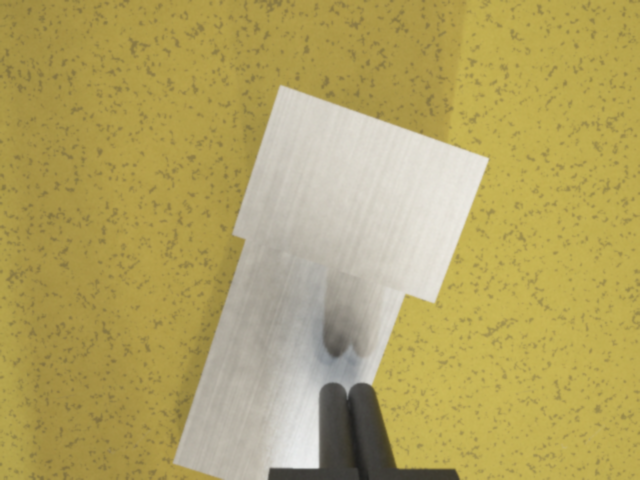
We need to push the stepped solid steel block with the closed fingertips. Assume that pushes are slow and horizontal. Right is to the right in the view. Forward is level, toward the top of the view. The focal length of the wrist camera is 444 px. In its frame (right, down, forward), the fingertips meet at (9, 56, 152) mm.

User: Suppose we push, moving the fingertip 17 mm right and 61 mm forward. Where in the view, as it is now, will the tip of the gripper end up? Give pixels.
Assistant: (399, 226)

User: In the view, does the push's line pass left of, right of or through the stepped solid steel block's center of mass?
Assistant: Right of it

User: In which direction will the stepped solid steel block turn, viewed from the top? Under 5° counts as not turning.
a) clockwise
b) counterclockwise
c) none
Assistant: b
